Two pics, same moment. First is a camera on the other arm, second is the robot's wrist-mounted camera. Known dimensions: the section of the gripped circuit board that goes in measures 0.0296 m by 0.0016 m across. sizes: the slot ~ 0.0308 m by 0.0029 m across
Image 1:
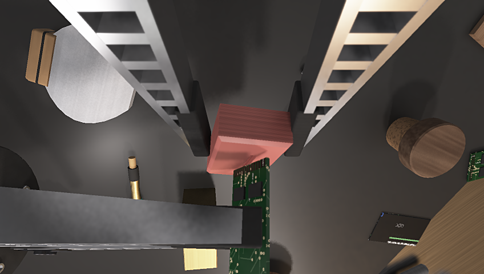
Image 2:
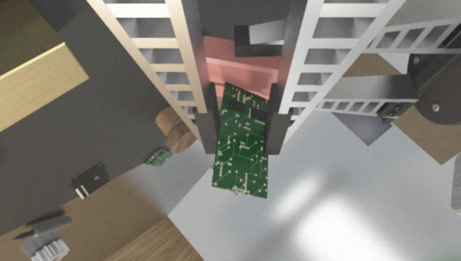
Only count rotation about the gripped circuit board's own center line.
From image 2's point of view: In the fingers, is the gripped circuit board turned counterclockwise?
No

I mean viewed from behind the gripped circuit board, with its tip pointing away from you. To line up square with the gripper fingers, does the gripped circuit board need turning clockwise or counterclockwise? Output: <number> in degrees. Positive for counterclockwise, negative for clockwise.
31

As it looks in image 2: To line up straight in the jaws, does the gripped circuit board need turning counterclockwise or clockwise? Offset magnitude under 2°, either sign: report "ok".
Counterclockwise

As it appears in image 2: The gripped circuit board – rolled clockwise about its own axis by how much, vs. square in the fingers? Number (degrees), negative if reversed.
31
